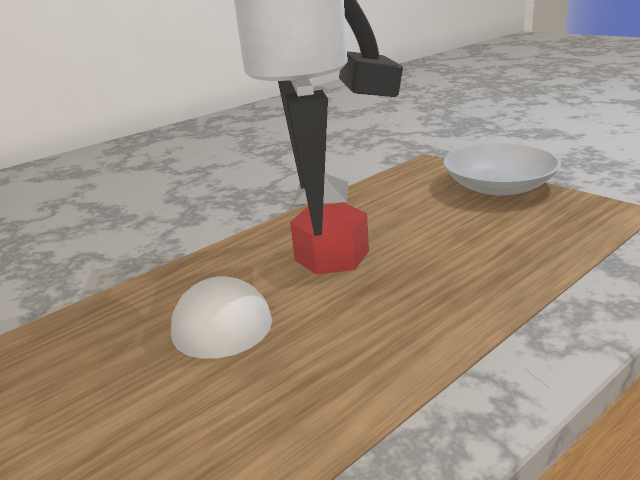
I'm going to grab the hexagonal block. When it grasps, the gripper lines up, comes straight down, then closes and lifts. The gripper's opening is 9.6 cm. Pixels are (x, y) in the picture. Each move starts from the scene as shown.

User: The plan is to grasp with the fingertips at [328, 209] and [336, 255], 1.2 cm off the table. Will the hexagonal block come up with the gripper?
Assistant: No

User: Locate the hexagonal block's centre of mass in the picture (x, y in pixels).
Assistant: [330, 237]

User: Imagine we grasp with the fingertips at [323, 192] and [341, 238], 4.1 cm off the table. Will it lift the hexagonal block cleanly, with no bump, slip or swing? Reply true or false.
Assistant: false

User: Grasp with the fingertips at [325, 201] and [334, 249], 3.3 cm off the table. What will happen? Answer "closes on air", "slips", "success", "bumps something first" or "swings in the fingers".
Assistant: success

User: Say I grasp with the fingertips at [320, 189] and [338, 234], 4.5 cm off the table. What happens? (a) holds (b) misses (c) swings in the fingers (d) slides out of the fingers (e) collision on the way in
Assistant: b
